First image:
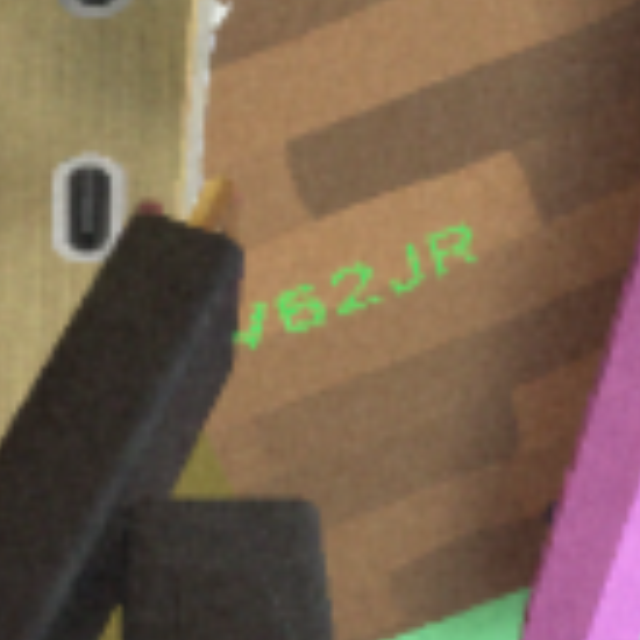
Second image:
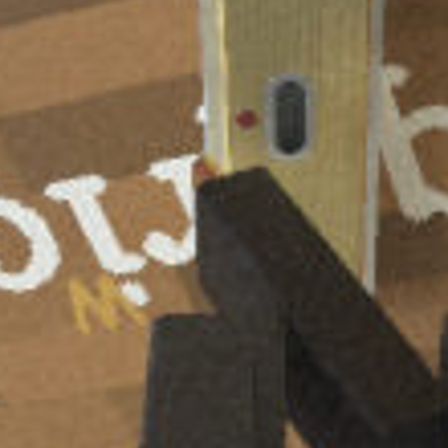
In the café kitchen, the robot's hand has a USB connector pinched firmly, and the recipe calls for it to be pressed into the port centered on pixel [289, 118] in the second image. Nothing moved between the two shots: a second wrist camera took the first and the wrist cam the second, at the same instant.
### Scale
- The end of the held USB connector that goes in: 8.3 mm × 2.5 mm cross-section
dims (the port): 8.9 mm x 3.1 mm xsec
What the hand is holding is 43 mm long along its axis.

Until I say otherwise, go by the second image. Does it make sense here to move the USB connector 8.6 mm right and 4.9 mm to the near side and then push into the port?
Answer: Not yet. Tilt the USB connector's rear end 24 degrees left, pivoting on its tip. Then make that move, and guide it straight in.
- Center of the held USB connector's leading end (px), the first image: (221, 220)
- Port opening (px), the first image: (88, 209)
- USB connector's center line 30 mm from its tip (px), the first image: (41, 558)
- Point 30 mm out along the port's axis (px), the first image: (100, 563)
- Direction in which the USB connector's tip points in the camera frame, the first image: [0.41, -0.62, 0.67]
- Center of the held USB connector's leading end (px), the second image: (203, 188)
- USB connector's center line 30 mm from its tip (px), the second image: (339, 373)
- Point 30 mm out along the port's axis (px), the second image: (296, 310)
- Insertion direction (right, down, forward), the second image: [-0.03, -0.59, 0.81]
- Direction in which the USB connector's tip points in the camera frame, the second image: [-0.44, -0.53, 0.73]
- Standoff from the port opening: 5.5 mm
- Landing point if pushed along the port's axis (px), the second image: (204, 156)
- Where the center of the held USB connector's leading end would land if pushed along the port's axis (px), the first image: (216, 163)
